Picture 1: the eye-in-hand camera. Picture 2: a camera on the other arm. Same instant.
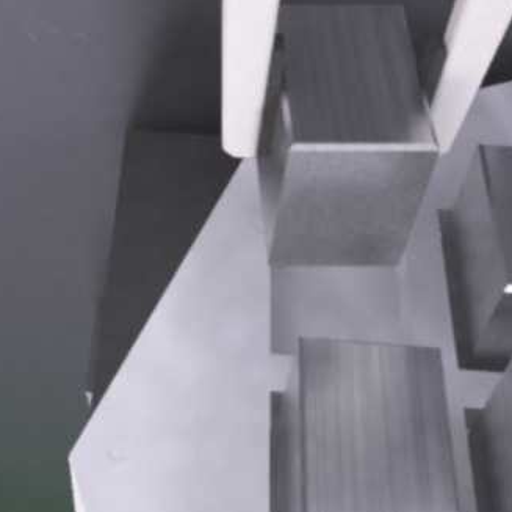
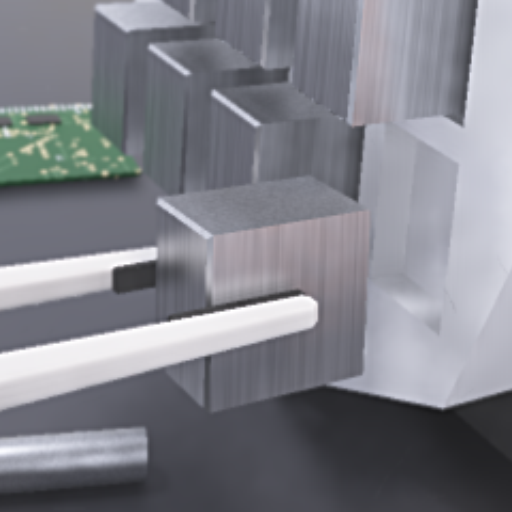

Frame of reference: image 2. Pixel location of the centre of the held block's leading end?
(339, 272)
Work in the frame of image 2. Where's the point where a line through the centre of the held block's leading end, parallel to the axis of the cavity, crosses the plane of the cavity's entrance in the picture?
(426, 255)
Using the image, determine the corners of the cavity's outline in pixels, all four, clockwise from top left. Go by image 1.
(270, 196), (400, 206), (417, 366), (269, 353)
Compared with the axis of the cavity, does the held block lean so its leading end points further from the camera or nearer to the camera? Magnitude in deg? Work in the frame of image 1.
0.0 degrees
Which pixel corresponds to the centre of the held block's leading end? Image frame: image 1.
(320, 194)
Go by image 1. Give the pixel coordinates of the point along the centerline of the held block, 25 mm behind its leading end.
(345, 87)
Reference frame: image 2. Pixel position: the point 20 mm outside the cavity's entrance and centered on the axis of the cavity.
(312, 242)
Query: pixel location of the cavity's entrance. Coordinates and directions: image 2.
(412, 224)
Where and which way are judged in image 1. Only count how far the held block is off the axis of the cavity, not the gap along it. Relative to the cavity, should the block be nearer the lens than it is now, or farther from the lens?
Nearer
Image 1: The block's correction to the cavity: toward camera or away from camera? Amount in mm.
Toward camera, 2 mm.
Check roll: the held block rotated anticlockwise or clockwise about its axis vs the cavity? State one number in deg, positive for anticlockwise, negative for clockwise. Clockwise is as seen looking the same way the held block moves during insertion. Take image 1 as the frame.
5.3
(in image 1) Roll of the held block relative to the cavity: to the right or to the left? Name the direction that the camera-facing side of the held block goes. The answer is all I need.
right
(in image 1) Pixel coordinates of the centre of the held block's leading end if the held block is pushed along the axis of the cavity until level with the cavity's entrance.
(306, 256)
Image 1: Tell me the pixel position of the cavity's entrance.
(338, 275)
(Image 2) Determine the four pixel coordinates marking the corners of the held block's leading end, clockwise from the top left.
(315, 180), (371, 211), (364, 368), (309, 328)
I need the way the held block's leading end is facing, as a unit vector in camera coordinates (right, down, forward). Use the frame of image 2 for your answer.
[0.80, -0.07, 0.60]
